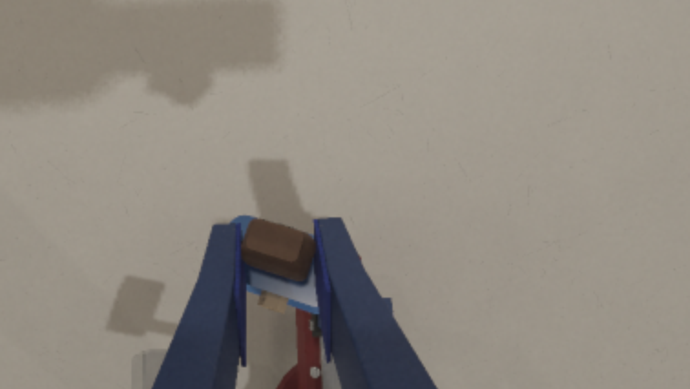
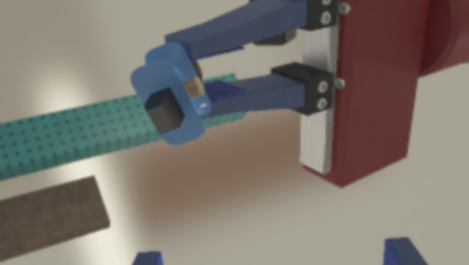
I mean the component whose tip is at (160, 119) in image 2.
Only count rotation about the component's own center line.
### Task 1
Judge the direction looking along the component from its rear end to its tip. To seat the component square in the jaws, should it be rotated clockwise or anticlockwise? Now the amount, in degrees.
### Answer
21 degrees anticlockwise

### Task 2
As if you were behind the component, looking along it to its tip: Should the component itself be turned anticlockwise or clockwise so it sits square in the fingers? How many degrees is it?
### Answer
21 degrees anticlockwise
